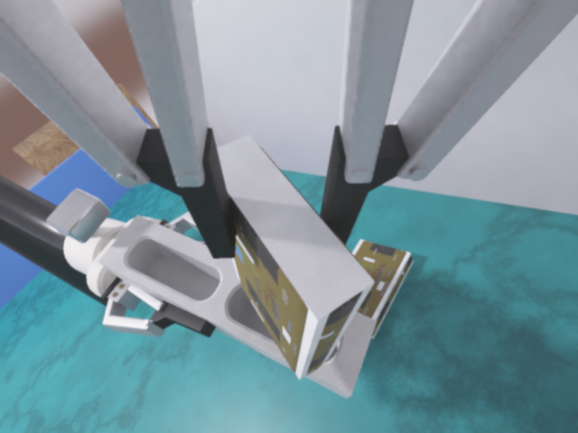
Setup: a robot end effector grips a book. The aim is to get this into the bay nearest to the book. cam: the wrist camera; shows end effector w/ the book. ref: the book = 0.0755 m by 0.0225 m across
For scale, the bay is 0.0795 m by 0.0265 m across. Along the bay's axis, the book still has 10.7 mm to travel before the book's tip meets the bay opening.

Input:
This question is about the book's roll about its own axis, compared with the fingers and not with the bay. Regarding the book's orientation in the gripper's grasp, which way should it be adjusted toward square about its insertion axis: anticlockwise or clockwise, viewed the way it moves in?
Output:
Clockwise

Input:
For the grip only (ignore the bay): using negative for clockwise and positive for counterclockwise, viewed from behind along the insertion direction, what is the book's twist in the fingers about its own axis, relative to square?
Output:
31°

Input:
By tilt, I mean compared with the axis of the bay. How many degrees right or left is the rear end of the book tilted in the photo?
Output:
5° right.

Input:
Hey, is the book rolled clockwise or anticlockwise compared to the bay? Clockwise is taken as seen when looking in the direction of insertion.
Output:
clockwise

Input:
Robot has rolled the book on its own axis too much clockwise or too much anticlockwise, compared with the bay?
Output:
clockwise

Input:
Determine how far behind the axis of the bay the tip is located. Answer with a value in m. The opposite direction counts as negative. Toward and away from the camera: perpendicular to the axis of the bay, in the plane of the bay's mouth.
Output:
0.0000

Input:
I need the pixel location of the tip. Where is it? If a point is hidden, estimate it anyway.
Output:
(280, 316)

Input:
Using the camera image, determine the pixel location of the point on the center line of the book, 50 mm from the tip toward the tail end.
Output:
(279, 285)

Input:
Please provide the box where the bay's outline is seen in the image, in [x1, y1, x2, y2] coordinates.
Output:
[227, 285, 340, 361]

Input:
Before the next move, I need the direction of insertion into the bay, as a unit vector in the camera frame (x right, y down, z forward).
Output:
[0.07, 0.54, 0.84]

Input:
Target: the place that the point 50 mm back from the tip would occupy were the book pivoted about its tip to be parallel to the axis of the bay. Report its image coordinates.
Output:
(271, 289)

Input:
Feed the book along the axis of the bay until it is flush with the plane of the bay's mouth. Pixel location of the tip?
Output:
(281, 320)

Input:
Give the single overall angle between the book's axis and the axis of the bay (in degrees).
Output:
5°
